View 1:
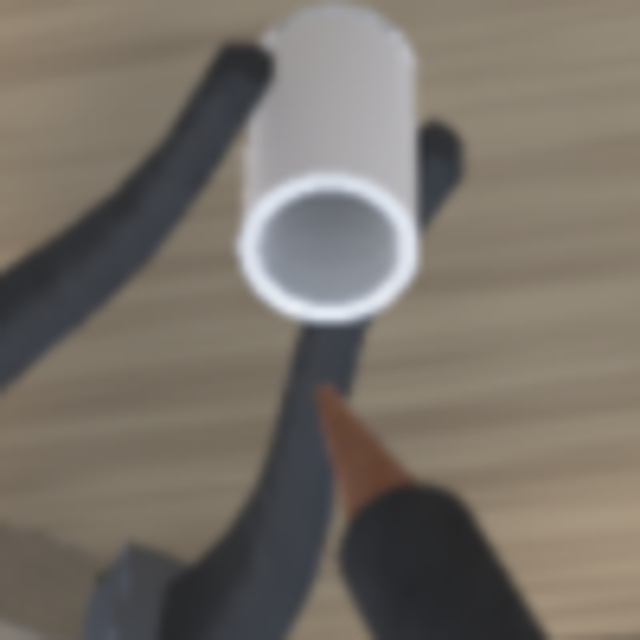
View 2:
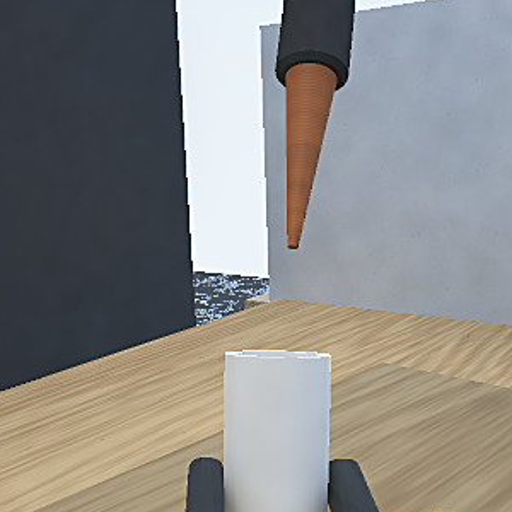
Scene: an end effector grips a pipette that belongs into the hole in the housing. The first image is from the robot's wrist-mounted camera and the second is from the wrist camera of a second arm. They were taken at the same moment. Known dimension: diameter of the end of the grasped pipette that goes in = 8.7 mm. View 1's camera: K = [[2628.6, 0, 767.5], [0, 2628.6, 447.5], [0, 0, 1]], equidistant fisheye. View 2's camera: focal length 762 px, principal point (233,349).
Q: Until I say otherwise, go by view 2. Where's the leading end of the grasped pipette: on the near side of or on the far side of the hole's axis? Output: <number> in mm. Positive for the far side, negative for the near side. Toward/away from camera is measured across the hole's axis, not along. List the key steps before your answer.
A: View 2: tip at (292,247), hole at (277,354)
View 1: tip at (324,393), hole at (329,249)
Let g be the gap along the axis, d the offset away from view 2's camera, and s the offset to the right in view 2
s ≈ 2.1 mm
In view 2 it looks 16.9 mm out along the axis: 1.0 g + 0.06 d = 16.9
In view 1 it looks 13.5 mm out along the axis: 0.58 g - 0.7 d + 0.41 s = 13.5
Solving: g = 17.1 mm, d = -3.9 mm
So: -3.9
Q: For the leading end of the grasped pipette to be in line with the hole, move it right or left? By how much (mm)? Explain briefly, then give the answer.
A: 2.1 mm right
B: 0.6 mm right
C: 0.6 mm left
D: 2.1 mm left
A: Tip at (292,247), hole at (277,354)
Gap along the axis ≈ 17.2 mm
Pushed straight in, it lands at (290,355)
Its miss has a component of 12.8 px right
Scale that way ≈ 6.19 px/mm
Offset = 12.8 / 6.19 = 2.1 mm
So: D
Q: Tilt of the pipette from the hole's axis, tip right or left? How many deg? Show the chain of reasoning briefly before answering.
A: Tip at (292,247)
30 mm back along its center line: (310,81)
If it were straight, that would be at (296,53)
The difference has a component of 15.9 px right
At about 6.21 px/mm, that's 15.9 / 6.21 = 2.6 mm
Its rear end leans asin(2.6 / 30) = 5° that way, so its tip points left
So: Left, 5 deg
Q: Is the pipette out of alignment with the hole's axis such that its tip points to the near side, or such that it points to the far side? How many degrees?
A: Near side, 18 deg
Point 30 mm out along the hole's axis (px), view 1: (325,443)
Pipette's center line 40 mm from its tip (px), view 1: (435,598)
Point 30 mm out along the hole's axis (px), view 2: (281,169)
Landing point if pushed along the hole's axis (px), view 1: (326,285)
